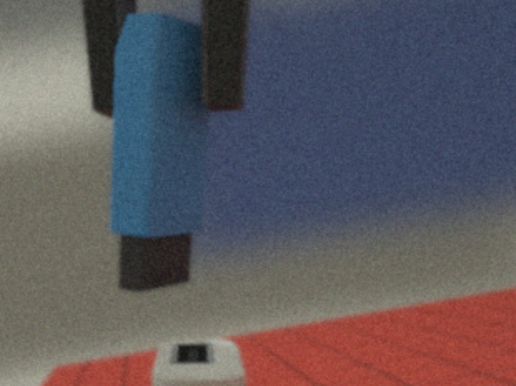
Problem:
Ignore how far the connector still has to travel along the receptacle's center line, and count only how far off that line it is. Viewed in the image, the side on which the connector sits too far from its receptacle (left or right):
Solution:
Left
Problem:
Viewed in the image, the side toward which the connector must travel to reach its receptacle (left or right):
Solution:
Right
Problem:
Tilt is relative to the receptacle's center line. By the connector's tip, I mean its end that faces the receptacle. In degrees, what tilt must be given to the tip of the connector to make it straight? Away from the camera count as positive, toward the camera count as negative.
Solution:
-4°
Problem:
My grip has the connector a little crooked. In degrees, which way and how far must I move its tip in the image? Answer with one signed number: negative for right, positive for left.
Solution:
-4°
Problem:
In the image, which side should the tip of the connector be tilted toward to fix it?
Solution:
Right
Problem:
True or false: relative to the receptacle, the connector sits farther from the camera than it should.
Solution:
True
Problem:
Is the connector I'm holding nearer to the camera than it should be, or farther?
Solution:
It's farther than it should be.
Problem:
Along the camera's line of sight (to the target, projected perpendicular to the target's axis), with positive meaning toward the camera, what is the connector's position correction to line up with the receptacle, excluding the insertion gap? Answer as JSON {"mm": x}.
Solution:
{"mm": 17}
